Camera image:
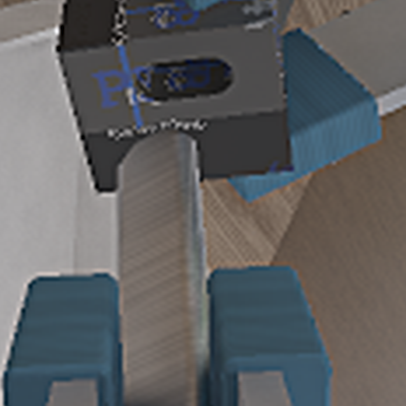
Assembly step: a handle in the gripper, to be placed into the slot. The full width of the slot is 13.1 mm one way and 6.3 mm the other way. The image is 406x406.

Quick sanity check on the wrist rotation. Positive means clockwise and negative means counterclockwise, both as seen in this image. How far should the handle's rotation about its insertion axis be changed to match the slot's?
23°

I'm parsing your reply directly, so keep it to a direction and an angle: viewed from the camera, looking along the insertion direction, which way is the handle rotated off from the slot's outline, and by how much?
counterclockwise 23°

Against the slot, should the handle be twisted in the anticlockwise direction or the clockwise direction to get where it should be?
clockwise

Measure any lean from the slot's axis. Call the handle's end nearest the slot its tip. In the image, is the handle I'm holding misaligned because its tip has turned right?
No

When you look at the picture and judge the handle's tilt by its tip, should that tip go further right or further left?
The tip should go further right.

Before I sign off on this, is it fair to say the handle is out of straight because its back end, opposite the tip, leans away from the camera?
No

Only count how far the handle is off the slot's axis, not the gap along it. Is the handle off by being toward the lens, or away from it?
Away from the lens, 3.0 mm.

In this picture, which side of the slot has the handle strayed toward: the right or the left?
It has strayed toward the left.

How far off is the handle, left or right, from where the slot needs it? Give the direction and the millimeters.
3.7 mm left

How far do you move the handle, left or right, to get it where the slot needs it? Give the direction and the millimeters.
3.7 mm right
